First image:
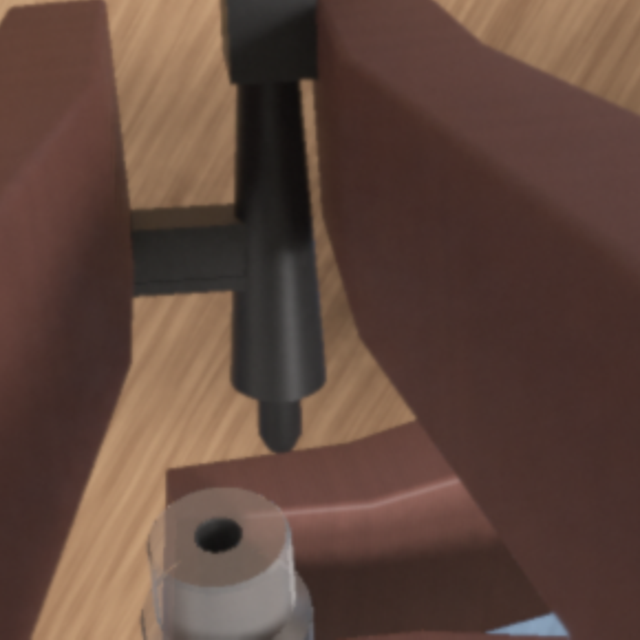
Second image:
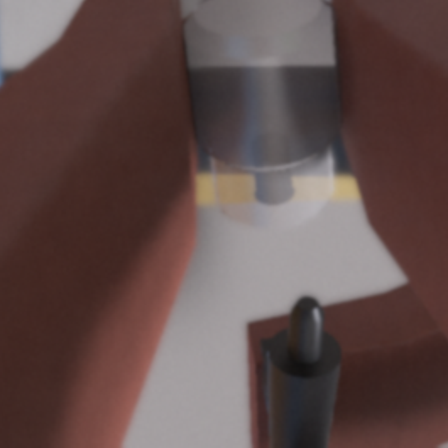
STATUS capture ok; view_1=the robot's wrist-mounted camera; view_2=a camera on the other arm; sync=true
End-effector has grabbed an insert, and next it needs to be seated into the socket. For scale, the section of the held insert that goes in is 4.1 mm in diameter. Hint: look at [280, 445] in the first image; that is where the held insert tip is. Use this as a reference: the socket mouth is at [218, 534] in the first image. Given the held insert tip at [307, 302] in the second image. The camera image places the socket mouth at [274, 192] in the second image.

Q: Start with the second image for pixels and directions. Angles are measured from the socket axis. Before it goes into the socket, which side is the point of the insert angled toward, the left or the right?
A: It's angled toward the right.

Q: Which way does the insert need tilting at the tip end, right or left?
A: Left

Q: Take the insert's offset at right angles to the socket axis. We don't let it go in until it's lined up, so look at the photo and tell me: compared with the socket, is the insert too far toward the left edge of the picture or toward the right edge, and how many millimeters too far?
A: Toward the right edge, 2.7 mm

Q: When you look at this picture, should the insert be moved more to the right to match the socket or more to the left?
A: left

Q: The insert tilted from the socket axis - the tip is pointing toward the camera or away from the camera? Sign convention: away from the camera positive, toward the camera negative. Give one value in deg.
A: 4

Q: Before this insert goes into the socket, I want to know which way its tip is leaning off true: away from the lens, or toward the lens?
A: Away from the lens

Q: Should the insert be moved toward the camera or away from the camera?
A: away from the camera

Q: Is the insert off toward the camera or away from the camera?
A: toward the camera
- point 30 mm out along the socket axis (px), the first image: [191, 262]
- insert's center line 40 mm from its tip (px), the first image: [266, 18]
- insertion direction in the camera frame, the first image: [0.08, 0.93, 0.35]
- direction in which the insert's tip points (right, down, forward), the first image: [0.04, 0.97, 0.22]
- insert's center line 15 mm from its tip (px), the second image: [301, 406]
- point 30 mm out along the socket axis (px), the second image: [292, 385]
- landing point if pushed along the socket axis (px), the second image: [301, 224]
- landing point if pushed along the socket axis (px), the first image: [287, 541]

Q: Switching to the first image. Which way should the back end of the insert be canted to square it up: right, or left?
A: It should be canted left.

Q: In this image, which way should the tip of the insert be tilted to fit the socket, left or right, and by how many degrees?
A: Right, 2 degrees
